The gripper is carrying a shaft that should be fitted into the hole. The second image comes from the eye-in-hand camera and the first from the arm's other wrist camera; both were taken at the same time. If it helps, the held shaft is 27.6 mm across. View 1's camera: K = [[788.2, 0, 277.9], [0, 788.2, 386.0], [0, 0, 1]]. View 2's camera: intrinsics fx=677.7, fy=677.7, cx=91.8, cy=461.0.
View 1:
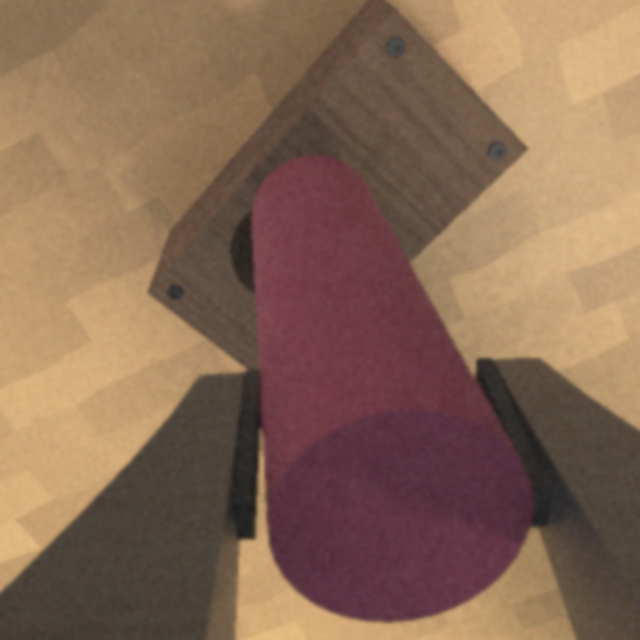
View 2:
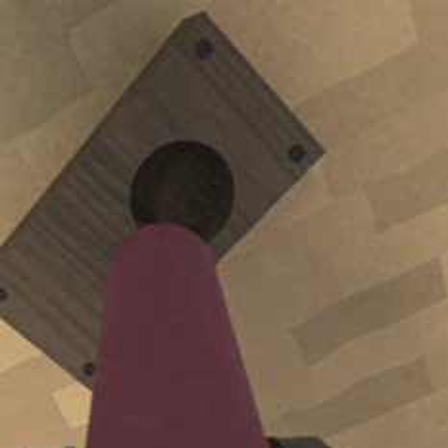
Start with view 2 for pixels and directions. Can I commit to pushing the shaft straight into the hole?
Not yet. Swing the shaft's back end 3° right and 3° up in the image, pivoting on its tip. Shift the shaft 6.4 mm right and 16.2 mm up in the image. Then slide it straight in.
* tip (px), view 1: (312, 217)
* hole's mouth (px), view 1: (284, 253)
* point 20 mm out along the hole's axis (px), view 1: (284, 284)
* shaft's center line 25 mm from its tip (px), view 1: (323, 253)
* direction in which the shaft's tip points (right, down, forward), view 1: [-0.04, -0.48, 0.88]
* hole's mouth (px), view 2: (182, 197)
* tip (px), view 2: (160, 278)
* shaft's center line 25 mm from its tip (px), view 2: (163, 314)
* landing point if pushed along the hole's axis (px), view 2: (155, 259)
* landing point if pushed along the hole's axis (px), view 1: (310, 191)
